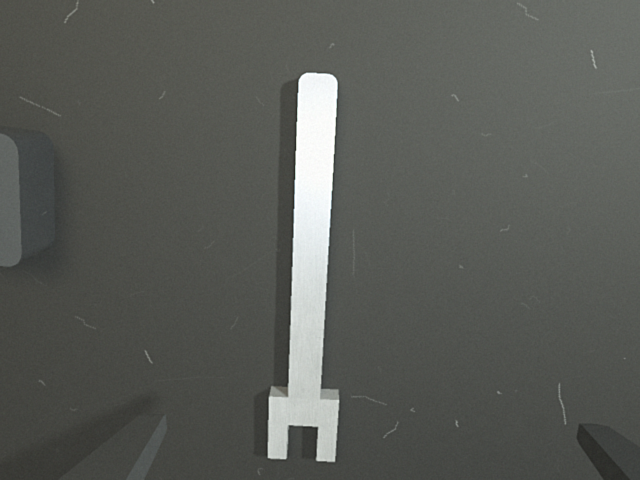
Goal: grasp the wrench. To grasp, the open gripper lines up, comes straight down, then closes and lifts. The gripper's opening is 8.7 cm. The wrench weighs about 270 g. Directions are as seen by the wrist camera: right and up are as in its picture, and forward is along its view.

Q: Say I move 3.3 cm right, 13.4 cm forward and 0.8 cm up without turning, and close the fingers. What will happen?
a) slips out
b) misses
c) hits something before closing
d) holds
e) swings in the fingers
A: c

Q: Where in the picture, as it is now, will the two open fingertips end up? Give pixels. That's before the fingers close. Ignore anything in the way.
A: [319, 302] and [496, 305]

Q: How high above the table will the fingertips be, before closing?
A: 0.6 cm

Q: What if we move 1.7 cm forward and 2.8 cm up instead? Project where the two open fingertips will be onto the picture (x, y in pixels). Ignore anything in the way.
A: [188, 283] and [540, 289]

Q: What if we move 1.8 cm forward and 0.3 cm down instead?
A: [190, 405] and [539, 413]

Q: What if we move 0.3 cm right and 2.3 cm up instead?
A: [181, 314] and [592, 322]
